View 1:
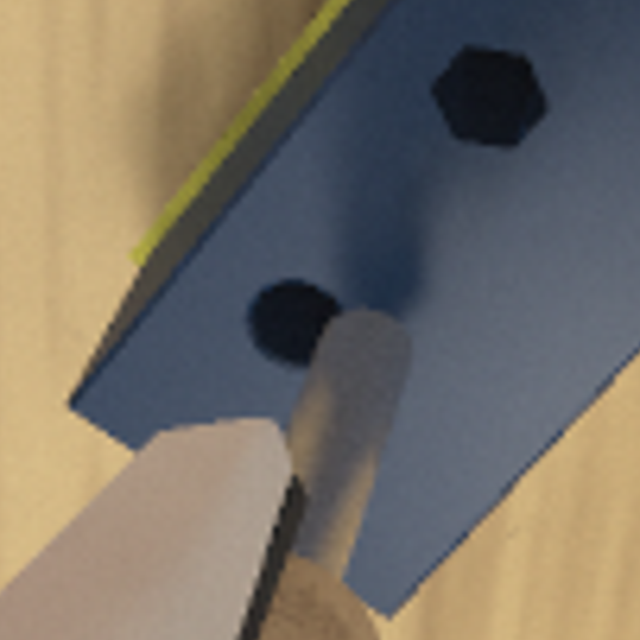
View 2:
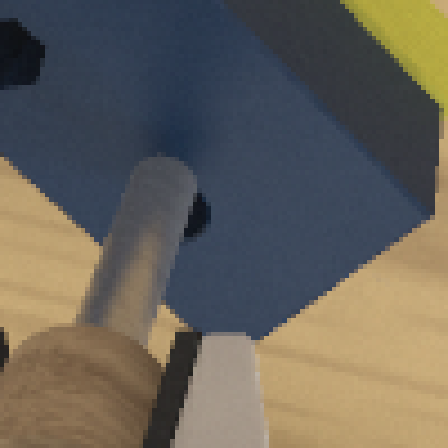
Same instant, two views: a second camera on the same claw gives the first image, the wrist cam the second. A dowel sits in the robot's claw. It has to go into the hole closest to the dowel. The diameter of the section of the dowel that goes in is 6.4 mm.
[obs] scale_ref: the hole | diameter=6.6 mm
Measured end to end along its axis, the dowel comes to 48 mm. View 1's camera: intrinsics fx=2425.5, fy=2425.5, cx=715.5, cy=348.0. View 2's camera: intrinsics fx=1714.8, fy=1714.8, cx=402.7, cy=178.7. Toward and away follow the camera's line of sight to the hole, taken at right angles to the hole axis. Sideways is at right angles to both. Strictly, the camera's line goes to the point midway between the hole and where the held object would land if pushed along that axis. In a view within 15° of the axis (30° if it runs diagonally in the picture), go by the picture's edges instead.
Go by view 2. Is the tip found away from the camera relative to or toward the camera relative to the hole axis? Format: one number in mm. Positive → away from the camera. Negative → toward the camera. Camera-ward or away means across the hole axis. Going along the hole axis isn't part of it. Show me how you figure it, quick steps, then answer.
View 2: tip at [165, 180], hole at [174, 212]
View 1: tip at [370, 343], hole at [297, 326]
Let g be the gap along the axis, d the offset away from view 2's camera, and s the offset to the right in view 2
s ≈ -1.9 mm
In view 2 it looks -2.7 mm out along the axis: 0.54 g + 0.84 d + 0.01 s = -2.7
In view 1 it looks 4.9 mm across the axis (right is positive): -0.97 d + 0.24 s = 4.9
Solving: g = 3.6 mm, d = -5.5 mm
Final answer: -5.5

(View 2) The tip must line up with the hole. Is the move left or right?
right

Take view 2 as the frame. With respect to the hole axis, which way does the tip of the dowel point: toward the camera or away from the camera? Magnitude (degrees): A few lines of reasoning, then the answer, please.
Tip at [165, 180]
30 mm back along its center line: [99, 365]
If it were straight, that would be at [99, 364]
The difference has a component of 0.9 px away from the camera
At about 9.8 px/mm, that's 0.9 / 9.8 = 0.1 mm
Its back end leans asin(0.1 / 30) = 0° that way
Final answer: 0°
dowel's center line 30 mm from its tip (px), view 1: [275, 604]
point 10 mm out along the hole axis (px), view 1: [266, 400]
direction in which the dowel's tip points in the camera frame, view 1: [0.06, -0.50, 0.86]
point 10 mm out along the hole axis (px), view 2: [156, 267]
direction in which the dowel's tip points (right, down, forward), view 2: [0.06, -0.50, 0.86]
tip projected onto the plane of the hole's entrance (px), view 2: [171, 161]
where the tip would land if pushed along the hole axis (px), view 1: [379, 317]
